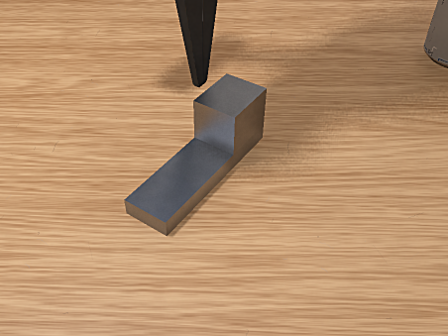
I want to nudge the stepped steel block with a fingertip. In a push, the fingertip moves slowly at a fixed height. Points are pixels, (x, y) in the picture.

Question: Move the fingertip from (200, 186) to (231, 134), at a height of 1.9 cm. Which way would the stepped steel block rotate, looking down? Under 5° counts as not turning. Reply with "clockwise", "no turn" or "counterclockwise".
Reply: counterclockwise
